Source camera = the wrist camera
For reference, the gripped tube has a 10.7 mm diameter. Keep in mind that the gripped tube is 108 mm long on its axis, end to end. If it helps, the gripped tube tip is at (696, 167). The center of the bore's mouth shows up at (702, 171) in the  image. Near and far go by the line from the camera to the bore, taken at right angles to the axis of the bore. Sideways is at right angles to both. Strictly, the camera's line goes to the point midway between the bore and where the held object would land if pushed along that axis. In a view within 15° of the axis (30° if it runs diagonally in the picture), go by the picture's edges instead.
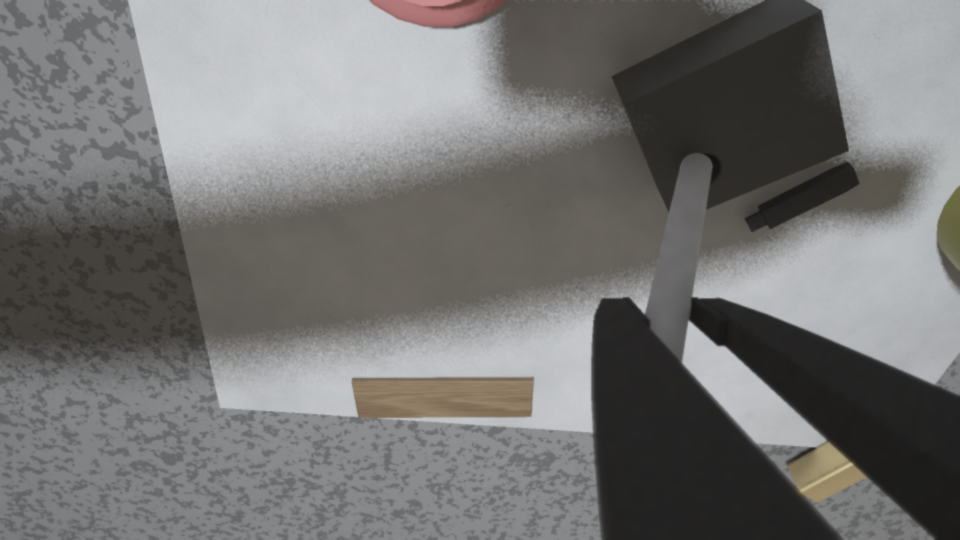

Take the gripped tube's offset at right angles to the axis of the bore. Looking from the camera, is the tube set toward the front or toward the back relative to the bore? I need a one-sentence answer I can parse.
It is set toward the front.
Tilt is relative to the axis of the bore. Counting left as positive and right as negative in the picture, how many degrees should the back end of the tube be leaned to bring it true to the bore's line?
-17°
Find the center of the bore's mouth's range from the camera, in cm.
24.2 cm
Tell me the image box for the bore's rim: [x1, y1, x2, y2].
[683, 154, 720, 187]
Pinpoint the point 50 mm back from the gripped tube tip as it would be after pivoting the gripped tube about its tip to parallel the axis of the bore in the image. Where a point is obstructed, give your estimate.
(744, 246)
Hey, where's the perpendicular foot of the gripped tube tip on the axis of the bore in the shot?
(705, 176)
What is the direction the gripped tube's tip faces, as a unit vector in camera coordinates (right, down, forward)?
[0.35, -0.57, 0.74]
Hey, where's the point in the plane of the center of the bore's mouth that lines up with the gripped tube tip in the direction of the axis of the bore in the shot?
(693, 162)
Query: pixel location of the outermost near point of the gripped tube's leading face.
(689, 154)
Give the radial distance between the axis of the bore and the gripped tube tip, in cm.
0.55 cm
